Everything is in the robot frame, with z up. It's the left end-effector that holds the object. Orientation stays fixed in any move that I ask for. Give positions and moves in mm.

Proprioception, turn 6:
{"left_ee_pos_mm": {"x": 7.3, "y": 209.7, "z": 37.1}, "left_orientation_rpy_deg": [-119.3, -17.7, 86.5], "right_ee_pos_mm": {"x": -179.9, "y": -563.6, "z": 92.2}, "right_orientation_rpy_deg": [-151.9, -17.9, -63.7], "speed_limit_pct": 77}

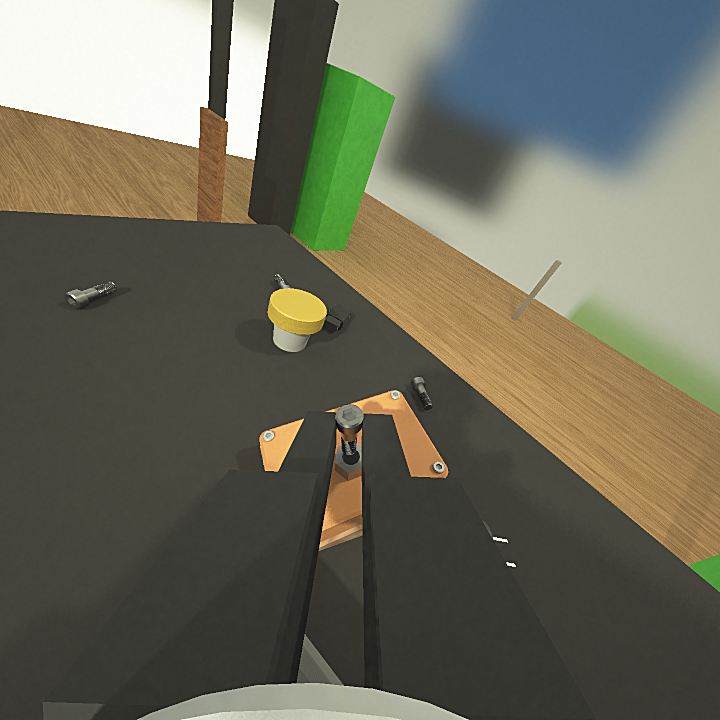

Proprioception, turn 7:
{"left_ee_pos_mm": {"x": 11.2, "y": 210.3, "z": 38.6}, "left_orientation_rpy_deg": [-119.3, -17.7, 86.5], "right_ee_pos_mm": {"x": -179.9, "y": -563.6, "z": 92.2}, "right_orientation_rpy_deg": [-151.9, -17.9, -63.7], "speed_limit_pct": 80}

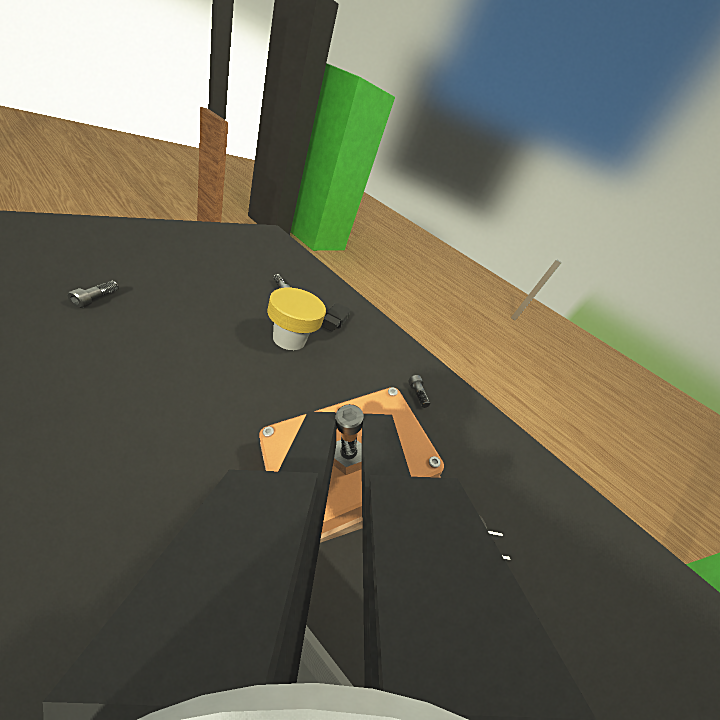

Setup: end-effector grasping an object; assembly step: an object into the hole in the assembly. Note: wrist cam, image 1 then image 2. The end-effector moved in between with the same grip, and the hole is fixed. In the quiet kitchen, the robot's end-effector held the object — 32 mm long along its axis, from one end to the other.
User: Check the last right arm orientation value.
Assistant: [-151.9, -17.9, -63.7]
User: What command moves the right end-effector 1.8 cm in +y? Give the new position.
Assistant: {"x": -179.9, "y": -545.6, "z": 92.2}
